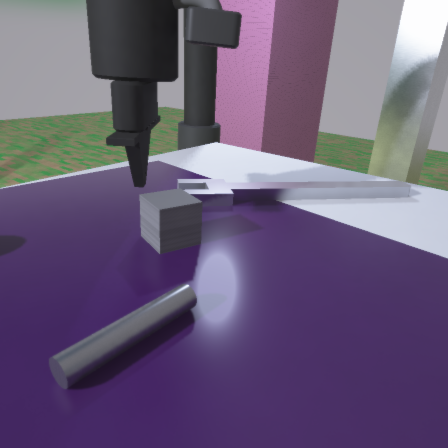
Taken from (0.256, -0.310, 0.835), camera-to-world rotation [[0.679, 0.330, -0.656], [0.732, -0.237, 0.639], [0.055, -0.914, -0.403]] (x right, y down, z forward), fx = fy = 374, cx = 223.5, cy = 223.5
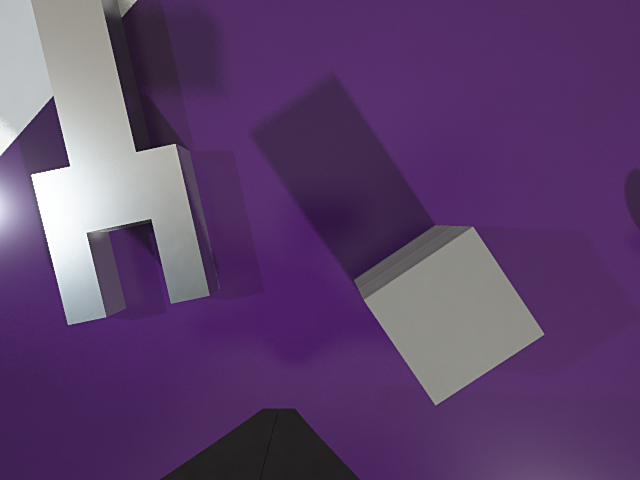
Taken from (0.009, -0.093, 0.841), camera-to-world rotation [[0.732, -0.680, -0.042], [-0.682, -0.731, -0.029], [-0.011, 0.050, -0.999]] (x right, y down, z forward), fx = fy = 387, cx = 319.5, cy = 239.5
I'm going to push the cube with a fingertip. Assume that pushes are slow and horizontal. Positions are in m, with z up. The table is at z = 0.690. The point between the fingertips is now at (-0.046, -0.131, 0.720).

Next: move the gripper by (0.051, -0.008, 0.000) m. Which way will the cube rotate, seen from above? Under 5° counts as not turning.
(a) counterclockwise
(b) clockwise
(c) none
c
